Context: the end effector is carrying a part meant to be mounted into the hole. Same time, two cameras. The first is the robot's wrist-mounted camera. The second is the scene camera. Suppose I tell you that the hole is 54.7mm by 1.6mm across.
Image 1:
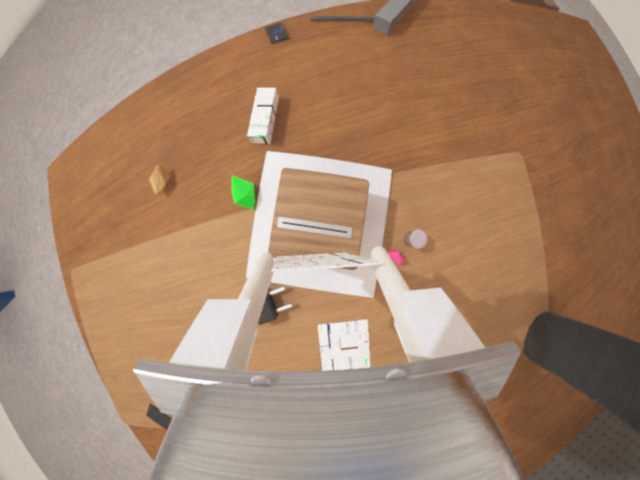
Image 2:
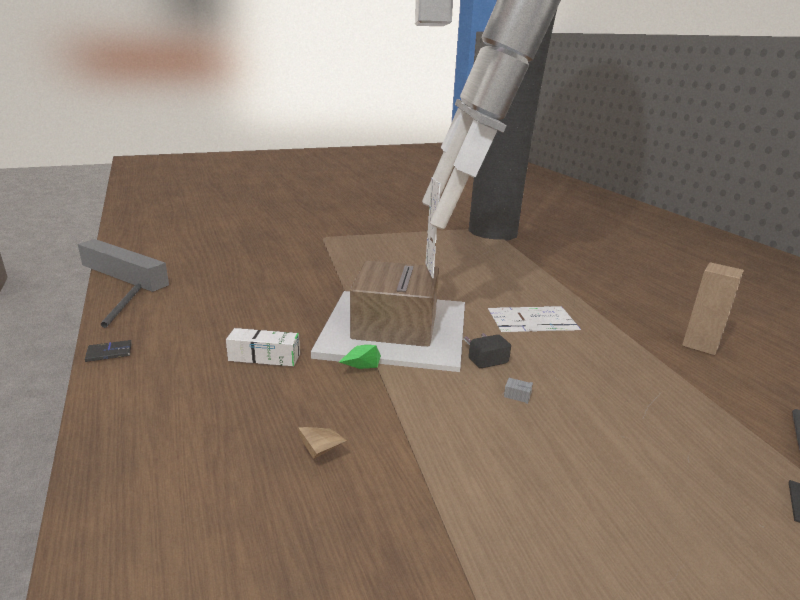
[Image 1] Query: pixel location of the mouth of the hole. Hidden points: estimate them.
(314, 227)

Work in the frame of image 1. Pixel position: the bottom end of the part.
(310, 255)

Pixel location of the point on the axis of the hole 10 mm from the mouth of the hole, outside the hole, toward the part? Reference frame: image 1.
(314, 226)

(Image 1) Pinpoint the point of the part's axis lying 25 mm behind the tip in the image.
(314, 257)

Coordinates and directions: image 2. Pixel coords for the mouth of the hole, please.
(405, 277)

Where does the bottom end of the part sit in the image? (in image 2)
(429, 270)

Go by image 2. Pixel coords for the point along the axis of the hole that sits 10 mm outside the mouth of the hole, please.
(405, 268)

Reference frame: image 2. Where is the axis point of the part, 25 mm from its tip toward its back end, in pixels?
(431, 245)

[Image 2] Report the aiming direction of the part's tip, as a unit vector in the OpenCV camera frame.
[-0.05, 0.95, 0.30]

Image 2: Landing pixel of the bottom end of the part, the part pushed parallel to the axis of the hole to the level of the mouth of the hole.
(428, 279)

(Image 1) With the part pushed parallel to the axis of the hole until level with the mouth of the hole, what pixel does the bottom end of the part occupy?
(311, 254)

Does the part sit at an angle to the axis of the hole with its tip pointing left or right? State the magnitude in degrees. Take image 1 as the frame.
8° left

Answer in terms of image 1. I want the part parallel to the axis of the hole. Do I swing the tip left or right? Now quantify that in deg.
8° right

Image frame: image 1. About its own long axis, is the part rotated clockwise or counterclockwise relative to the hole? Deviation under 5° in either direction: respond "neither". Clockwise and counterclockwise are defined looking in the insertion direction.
Counterclockwise

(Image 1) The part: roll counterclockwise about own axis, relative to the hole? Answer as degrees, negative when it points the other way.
+12

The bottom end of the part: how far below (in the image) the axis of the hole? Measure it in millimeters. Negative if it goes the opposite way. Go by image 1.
+23

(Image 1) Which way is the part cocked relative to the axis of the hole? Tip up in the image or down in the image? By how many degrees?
1° up
